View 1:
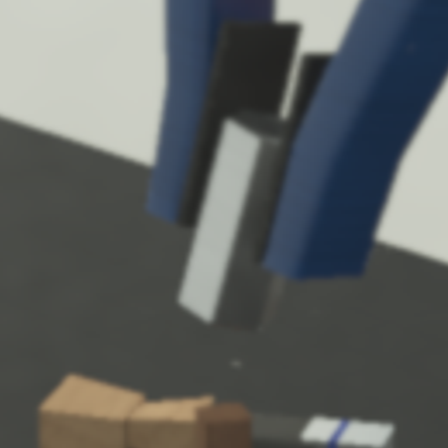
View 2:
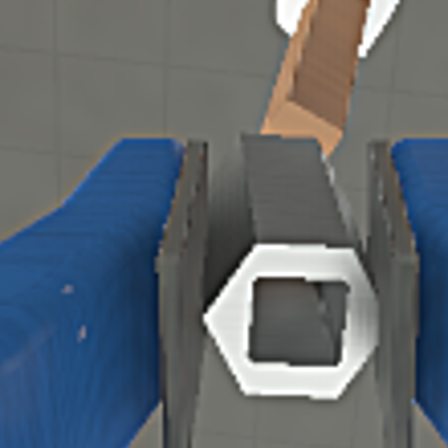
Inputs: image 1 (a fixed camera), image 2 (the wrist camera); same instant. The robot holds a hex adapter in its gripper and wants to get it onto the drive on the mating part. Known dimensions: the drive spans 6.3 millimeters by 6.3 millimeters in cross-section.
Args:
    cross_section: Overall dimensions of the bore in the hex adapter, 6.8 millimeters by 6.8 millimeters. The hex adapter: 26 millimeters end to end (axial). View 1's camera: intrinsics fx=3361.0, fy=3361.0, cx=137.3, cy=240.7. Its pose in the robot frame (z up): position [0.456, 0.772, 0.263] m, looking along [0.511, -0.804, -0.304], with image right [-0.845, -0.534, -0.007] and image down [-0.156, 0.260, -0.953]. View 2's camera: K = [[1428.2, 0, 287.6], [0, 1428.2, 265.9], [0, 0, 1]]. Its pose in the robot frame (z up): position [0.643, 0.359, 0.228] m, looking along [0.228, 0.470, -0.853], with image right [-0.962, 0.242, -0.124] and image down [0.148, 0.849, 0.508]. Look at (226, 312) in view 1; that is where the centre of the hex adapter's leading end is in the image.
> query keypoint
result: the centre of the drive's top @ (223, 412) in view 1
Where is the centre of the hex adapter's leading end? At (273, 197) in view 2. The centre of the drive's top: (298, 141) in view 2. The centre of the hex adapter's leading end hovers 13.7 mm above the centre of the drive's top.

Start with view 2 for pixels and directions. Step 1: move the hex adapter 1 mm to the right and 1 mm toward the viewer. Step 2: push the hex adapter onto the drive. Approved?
No. That move goes the wrong way. Tilt the hex adapter's back end 9.0° to the left and 11.1° away from the viewer, pivoting on its leading end. Twist it 25.4° clockwise, as seen from its back end. Move the hex adapter 1 mm to the right and 1 mm away from the viewer. Then guide it straight on.
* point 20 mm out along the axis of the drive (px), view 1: (223, 269)
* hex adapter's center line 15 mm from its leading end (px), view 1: (254, 207)
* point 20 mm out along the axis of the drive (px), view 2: (270, 245)
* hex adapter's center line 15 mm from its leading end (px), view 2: (285, 262)
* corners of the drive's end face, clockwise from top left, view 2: (286, 98), (344, 132), (310, 182), (254, 149)
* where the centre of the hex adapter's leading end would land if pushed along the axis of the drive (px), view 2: (292, 130)
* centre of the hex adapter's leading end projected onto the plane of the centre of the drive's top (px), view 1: (226, 409)
